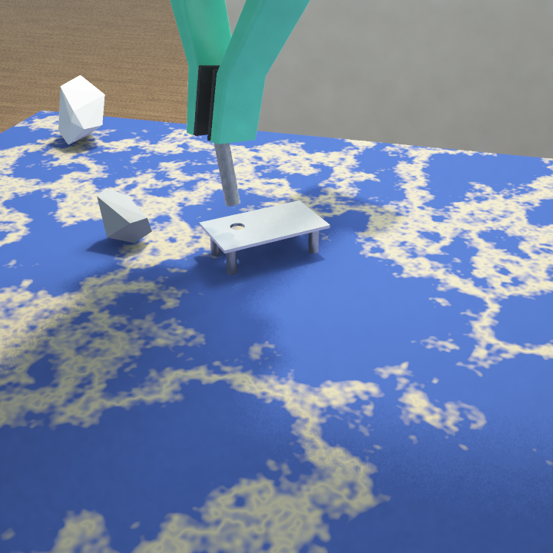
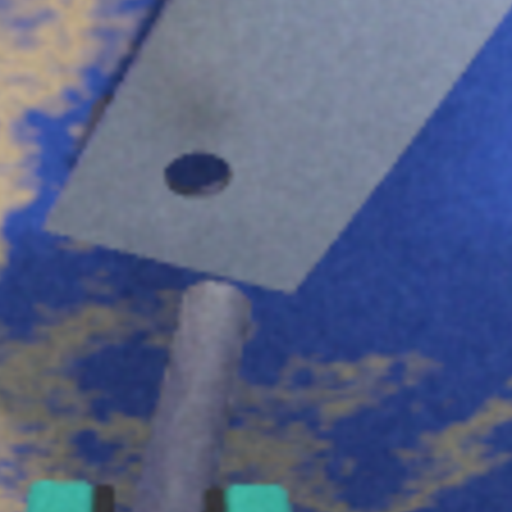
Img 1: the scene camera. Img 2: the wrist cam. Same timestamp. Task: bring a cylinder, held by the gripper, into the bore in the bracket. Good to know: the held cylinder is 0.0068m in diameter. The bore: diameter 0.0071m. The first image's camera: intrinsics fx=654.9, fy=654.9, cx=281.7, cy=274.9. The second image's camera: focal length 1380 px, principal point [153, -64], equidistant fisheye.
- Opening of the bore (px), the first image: [237, 226]
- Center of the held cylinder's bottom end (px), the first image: [232, 203]
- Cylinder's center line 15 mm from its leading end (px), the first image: [227, 171]
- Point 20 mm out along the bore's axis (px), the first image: [236, 187]
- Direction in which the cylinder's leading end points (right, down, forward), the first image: [0.14, 0.90, 0.41]
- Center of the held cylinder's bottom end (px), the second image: [216, 303]
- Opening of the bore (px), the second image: [197, 175]
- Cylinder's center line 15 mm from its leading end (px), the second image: [189, 426]
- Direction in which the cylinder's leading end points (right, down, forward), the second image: [0.20, -0.59, 0.78]
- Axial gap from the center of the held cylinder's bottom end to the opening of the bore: 13.8 mm
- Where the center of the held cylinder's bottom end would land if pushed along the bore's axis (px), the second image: [211, 201]
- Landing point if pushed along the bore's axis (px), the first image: [233, 230]
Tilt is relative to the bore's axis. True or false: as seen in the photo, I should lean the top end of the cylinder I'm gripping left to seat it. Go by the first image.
False
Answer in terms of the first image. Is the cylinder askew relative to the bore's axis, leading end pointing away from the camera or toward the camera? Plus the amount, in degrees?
Toward, 8°
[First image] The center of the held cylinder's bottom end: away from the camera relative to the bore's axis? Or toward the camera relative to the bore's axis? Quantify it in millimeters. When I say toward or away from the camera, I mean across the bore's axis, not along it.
Toward, 4.0 mm
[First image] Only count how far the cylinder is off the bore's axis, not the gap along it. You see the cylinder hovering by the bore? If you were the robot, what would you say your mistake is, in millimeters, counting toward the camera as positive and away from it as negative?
+4.0 mm
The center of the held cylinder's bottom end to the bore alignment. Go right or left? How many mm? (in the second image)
Left, 1.3 mm
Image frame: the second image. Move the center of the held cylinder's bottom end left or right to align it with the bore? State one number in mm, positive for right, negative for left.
-1.3
